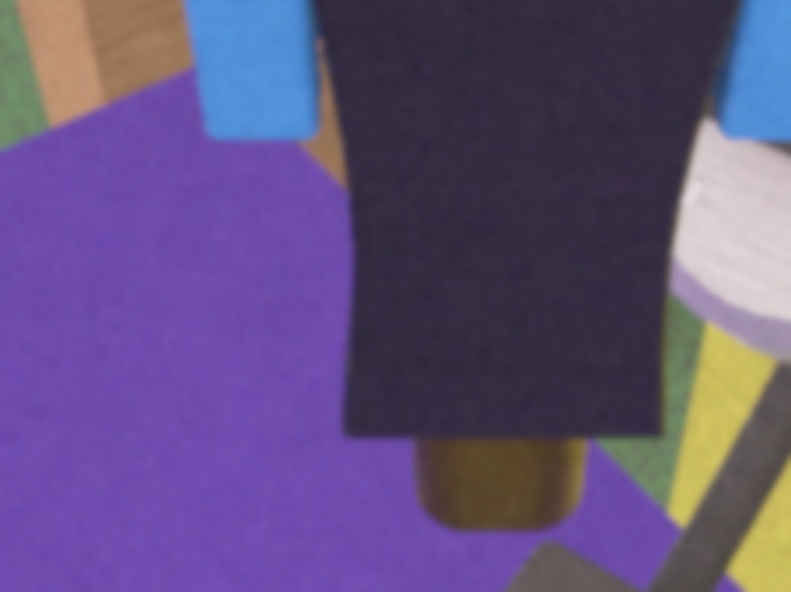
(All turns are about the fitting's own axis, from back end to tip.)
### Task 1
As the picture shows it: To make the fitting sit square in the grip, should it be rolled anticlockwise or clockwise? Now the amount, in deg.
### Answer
0°
